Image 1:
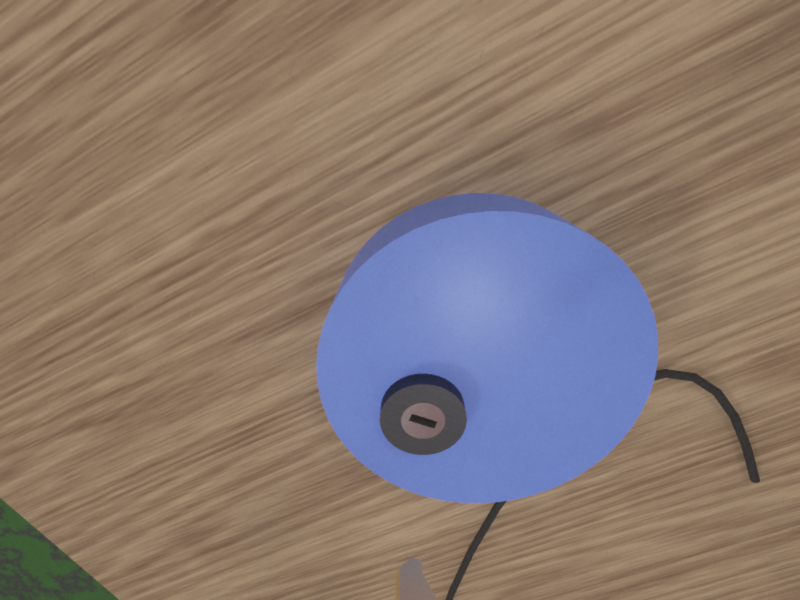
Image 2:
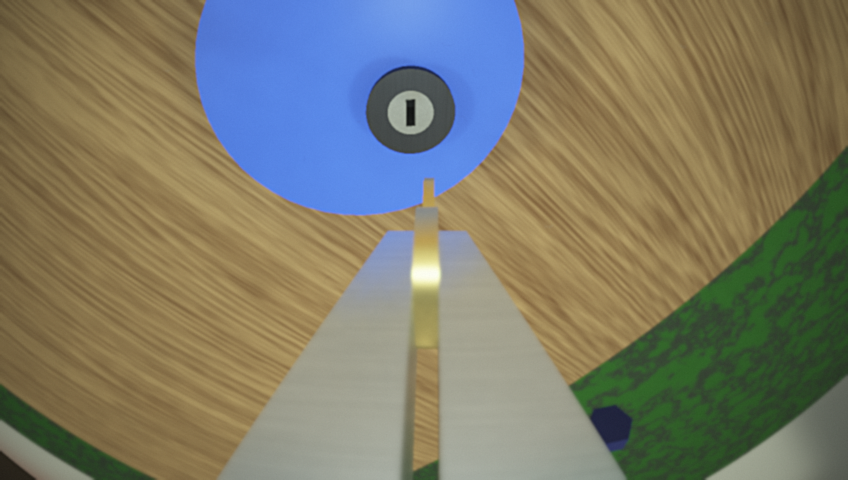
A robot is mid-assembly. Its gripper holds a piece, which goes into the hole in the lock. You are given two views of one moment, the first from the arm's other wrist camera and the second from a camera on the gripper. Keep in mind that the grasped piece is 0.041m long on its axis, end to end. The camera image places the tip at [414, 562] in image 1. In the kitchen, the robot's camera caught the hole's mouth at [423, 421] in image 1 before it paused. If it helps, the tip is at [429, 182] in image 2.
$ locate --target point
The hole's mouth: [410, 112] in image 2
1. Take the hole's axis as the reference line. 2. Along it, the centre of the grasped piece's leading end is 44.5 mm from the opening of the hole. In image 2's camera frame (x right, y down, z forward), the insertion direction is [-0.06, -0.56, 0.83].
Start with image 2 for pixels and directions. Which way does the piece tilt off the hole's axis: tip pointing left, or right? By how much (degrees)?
4° right

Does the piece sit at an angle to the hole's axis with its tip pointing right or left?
right

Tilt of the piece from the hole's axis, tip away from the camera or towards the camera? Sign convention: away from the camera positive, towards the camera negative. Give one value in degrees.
0

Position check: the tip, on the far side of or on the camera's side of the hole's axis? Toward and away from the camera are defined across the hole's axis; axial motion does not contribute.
far side

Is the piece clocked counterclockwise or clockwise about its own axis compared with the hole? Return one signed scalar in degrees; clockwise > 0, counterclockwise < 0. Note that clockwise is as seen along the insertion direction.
-1

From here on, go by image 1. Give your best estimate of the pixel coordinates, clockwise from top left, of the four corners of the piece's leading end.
[411, 557], [421, 560], [418, 566], [408, 564]

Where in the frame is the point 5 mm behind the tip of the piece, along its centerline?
[415, 584]

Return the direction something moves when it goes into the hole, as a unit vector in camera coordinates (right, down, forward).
[0.02, -0.38, 0.92]

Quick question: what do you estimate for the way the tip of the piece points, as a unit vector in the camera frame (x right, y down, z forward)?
[-0.01, -0.33, 0.94]

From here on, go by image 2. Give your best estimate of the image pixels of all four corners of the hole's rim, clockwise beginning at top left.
[405, 99], [415, 99], [415, 126], [406, 126]

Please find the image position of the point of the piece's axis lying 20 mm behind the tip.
[428, 234]

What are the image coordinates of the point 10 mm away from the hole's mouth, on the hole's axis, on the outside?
[411, 122]

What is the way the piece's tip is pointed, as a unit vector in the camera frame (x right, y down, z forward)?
[0.01, -0.56, 0.83]

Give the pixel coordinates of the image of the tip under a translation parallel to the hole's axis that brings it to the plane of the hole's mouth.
[421, 119]

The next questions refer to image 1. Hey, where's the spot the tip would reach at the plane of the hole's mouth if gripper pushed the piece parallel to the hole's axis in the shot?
[413, 427]
